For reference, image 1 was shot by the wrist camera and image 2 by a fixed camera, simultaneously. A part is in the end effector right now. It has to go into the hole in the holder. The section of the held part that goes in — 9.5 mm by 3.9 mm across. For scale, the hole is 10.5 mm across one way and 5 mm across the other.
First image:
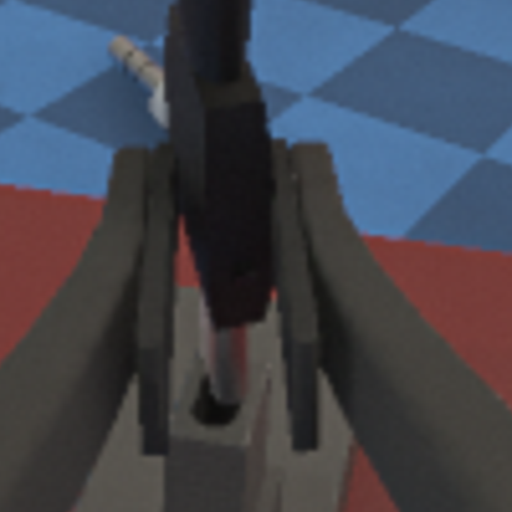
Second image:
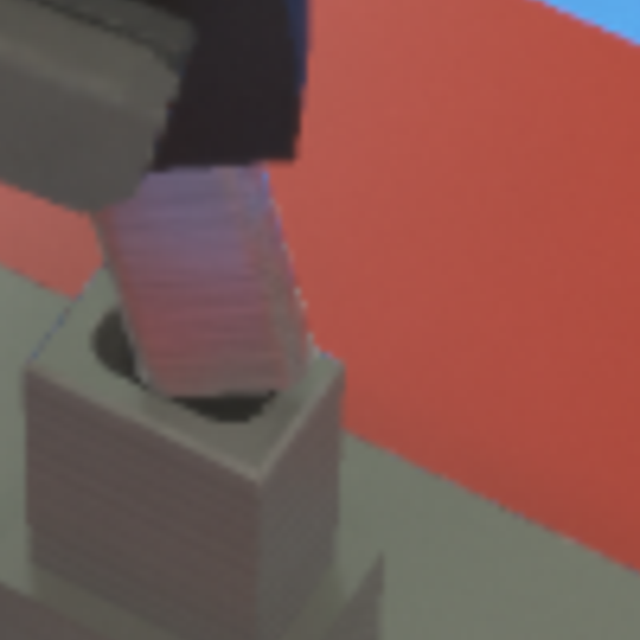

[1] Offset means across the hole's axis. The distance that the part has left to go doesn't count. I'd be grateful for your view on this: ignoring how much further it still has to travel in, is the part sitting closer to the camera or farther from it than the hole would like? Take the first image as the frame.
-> farther
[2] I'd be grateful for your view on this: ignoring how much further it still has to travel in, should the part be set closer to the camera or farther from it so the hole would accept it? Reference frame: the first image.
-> closer
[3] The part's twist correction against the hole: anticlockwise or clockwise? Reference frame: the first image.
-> The twist correction is clockwise.
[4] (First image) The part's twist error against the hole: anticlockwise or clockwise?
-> The twist error is anticlockwise.
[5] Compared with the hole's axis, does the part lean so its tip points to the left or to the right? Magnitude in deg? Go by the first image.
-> right, 2°
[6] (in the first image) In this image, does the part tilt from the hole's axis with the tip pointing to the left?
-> no
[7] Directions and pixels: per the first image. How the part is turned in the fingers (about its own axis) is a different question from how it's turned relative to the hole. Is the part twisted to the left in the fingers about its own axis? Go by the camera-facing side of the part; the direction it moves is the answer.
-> no
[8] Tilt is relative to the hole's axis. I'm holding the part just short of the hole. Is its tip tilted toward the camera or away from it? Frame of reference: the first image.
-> Away from the camera.
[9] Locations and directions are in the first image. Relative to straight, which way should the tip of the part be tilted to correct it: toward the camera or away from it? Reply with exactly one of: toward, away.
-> toward
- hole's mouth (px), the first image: (219,395)
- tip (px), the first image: (225,371)
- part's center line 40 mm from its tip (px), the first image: (216,108)
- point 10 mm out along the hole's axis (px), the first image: (222,324)
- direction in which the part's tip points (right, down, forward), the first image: [0.03, 0.70, 0.71]
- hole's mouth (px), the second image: (184,360)
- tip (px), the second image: (229,368)
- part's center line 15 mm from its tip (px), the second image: (169,165)
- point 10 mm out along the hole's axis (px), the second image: (185,241)
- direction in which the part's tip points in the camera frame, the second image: [0.20, 0.78, 0.59]
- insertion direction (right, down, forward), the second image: [-0.01, 0.72, 0.69]
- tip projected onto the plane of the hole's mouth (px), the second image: (229,381)
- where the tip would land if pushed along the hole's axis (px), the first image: (224,379)
